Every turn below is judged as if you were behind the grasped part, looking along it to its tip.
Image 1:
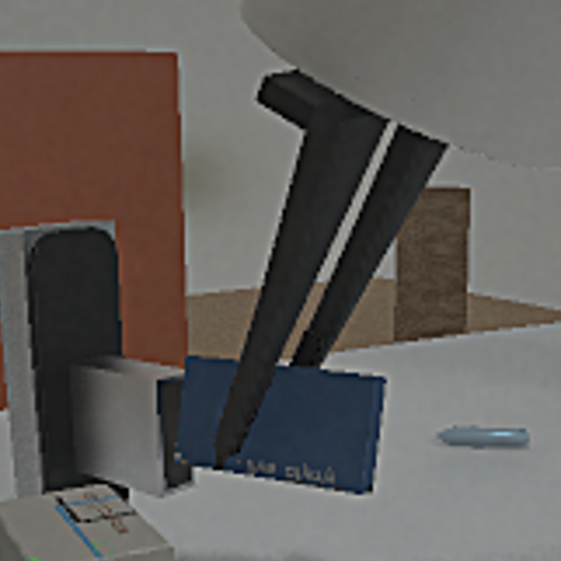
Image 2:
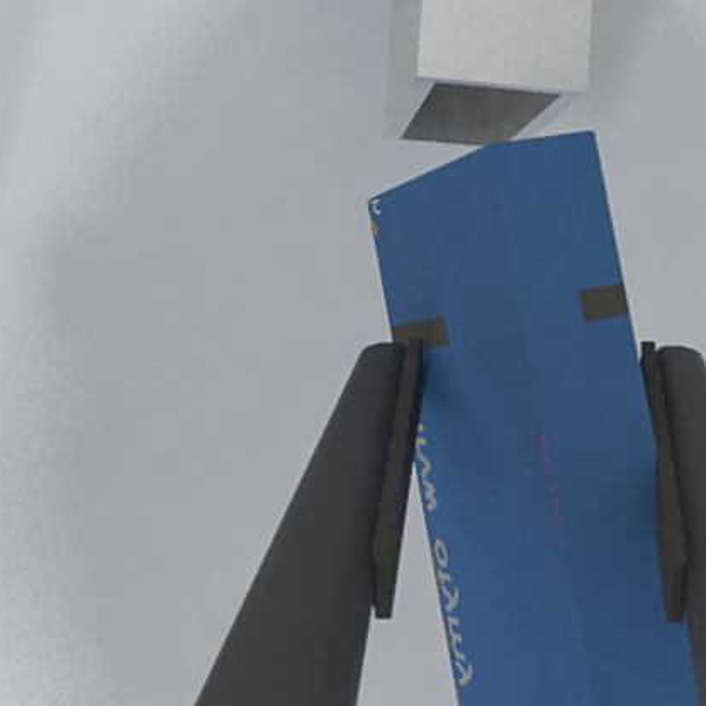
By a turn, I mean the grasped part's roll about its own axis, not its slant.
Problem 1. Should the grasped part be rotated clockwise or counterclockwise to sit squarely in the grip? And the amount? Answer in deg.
26° counterclockwise
